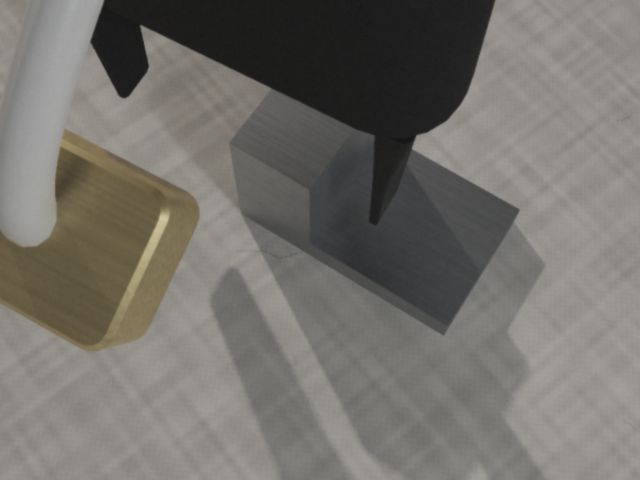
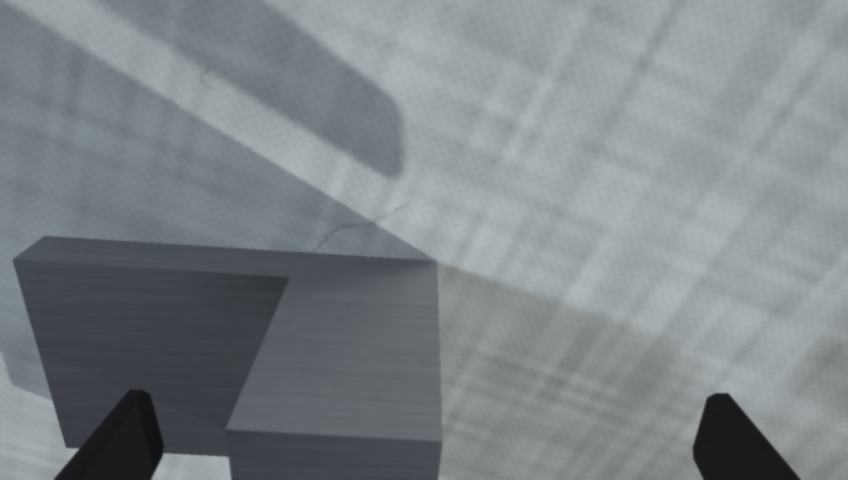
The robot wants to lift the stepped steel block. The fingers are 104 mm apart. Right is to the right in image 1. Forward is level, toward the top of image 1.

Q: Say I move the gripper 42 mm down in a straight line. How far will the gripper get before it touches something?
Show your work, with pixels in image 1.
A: Path of the gripper's tip: (255, 142) to (260, 192)
Height above the table: 42 mm to 0 mm
After 30 mm, a finger hits the stepped steel block at (366, 251).
Answer: About 30 mm
